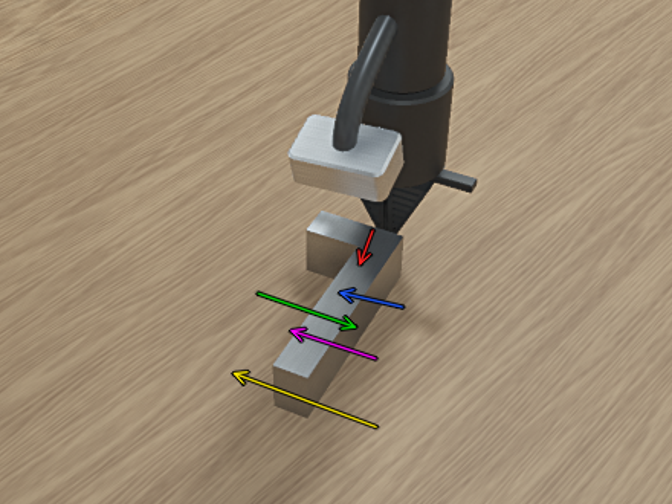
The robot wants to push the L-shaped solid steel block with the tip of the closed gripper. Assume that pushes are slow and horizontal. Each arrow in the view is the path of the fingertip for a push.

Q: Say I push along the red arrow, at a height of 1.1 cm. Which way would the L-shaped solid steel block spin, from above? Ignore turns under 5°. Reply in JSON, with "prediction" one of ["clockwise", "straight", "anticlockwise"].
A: {"prediction": "straight"}
